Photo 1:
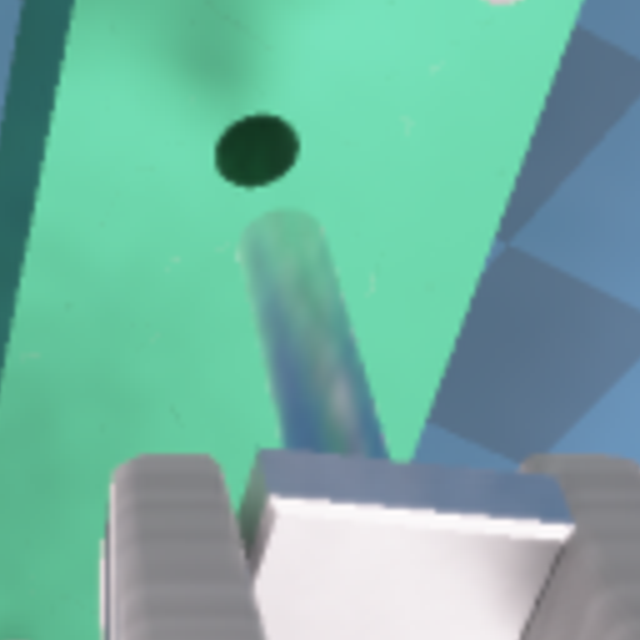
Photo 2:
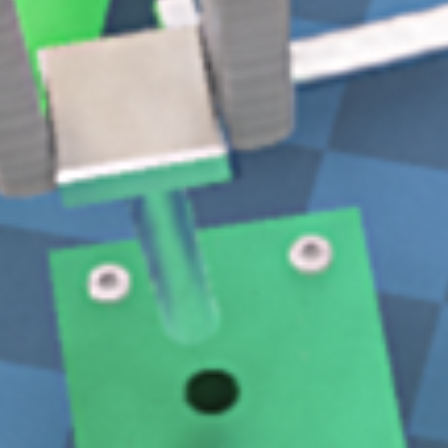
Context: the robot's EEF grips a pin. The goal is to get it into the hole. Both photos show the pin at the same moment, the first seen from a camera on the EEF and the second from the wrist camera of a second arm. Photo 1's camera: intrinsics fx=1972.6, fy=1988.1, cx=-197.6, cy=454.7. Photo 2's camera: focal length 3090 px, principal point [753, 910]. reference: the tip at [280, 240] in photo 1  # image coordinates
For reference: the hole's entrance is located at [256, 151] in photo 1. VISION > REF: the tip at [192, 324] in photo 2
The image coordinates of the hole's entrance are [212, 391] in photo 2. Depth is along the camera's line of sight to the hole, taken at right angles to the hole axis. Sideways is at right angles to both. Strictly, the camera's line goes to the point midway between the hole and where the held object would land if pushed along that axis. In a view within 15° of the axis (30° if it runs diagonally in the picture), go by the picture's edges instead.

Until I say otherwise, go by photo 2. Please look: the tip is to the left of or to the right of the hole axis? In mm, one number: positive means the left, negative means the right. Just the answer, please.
+0.5

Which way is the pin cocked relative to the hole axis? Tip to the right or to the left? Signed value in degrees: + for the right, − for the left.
+2
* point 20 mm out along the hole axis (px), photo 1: [318, 334]
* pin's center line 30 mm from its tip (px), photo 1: [368, 582]
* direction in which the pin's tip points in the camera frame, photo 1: [0.04, -0.64, 0.77]
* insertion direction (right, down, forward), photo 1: [0.00, -0.64, 0.77]
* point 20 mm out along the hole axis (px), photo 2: [186, 267]
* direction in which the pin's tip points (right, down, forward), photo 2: [0.00, 0.41, 0.91]
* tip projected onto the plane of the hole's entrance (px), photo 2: [206, 390]
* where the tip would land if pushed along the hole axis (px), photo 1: [249, 146]

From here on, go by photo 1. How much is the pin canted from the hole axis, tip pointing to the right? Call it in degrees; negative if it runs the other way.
+2

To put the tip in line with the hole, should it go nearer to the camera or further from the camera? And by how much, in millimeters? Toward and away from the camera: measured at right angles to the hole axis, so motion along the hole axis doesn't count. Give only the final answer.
further, 0.5 mm
